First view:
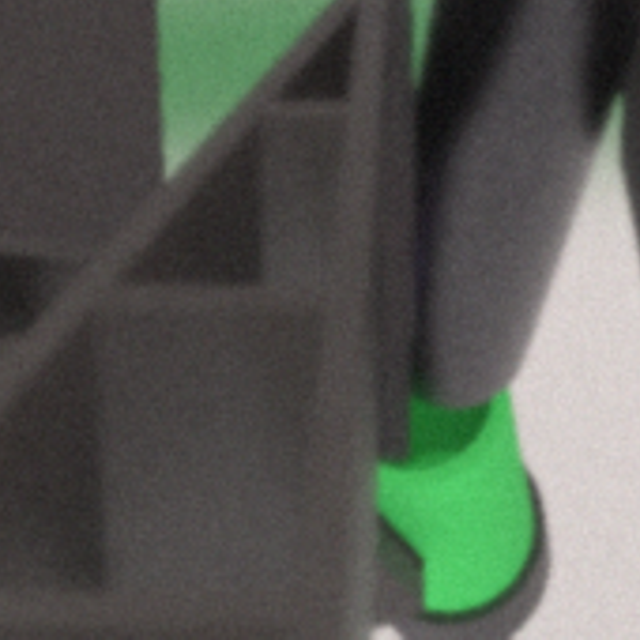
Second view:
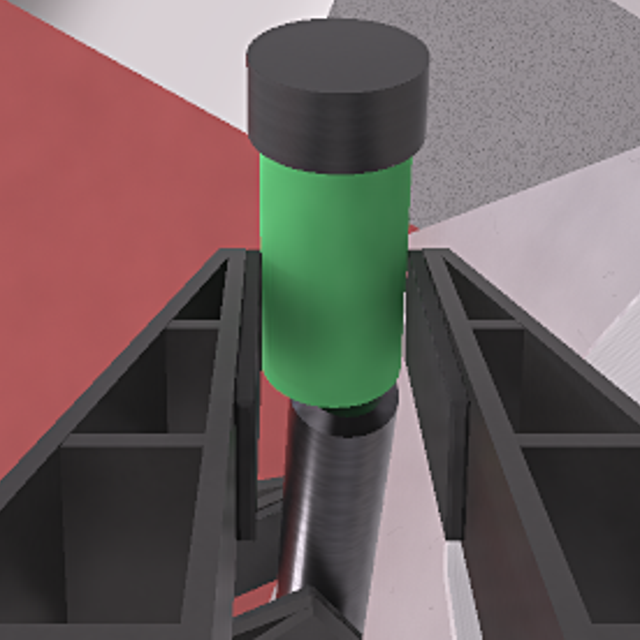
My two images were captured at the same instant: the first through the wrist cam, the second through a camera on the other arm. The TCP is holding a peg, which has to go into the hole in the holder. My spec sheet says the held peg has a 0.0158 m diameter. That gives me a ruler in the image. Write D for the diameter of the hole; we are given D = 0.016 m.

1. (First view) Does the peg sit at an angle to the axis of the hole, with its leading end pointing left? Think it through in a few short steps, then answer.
Leading end at (447,337)
50 mm back along its center line: (518,78)
If it were straight, that would be at (386,59)
The difference has a component of 122.6 px right
At about 12.58 px/mm, that's 122.6 / 12.58 = 9.7 mm
Its rear end leans asin(9.7 / 50) = 11° that way, so its leading end points left
Final answer: Yes
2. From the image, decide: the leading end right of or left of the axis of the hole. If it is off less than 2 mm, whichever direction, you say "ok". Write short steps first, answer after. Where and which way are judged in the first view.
Leading end at (447,337), hole at (414,392)
Gap along the axis ≈ 7.2 mm
Pushed straight in, it lands at (454,368)
Its miss has a component of 44.7 px right
Scale that way ≈ 9.92 px/mm
Offset = 44.7 / 9.92 = 4.5 mm
Final answer: Right
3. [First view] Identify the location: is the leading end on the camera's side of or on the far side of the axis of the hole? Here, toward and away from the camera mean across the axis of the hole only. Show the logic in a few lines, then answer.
The first view: leading end at (447,337), hole at (414,392)
The second view: leading end at (345,382), hole at (331,360)
Let g be the gap along the axis, d the offset away from the first view's camera, and s the offset to the right in the first view
s ≈ 4.5 mm
In the first view it looks 4.1 mm out along the axis: 0.42 g + 0.91 d - 0.02 s = 4.1
In the second view it looks 3.0 mm out along the axis: 0.78 g + 0.11 d - 0.61 s = 3.0
Solving: g = 7.2 mm, d = 1.3 mm
Final answer: Far side
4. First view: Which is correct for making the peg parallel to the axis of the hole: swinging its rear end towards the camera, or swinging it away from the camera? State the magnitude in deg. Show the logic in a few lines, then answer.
Leading end at (447,337)
50 mm back along its center line: (518,78)
If it were straight, that would be at (386,59)
The difference has a component of 43.4 px towards the camera
At about 10.72 px/mm, that's 43.4 / 10.72 = 4.0 mm
Its rear end leans asin(4.0 / 50) = 5° that way, so its leading end points away from the camera
Final answer: Away, 5 degrees
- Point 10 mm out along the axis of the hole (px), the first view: (403,348)
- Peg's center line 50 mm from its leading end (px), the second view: (324,572)
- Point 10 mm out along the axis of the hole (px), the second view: (329,417)
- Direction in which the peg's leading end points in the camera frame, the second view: [0.04, -0.79, -0.61]
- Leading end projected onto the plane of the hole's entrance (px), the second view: (346,341)
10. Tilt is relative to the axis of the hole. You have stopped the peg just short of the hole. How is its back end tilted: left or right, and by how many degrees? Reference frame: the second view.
Left, 3°
